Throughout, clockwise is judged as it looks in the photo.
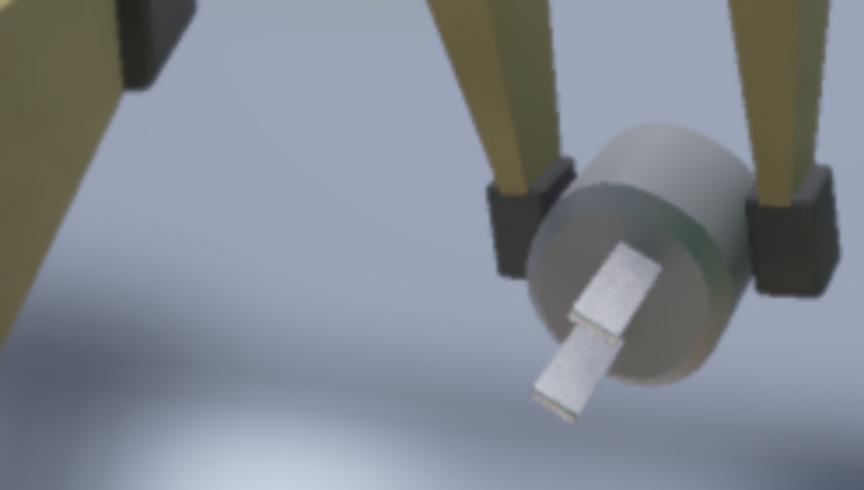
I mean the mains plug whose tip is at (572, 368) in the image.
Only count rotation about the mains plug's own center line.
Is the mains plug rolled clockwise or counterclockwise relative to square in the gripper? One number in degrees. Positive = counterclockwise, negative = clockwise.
-31
